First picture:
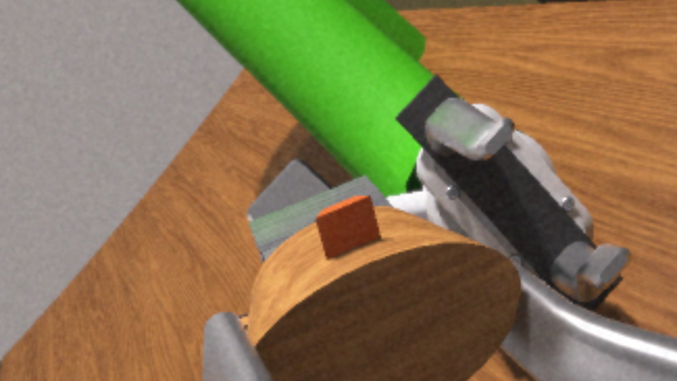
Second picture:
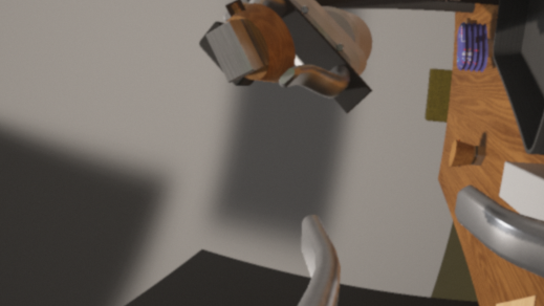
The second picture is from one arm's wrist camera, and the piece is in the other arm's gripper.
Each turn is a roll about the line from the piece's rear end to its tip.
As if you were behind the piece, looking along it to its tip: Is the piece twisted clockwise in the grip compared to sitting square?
no

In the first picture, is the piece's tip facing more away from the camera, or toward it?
away
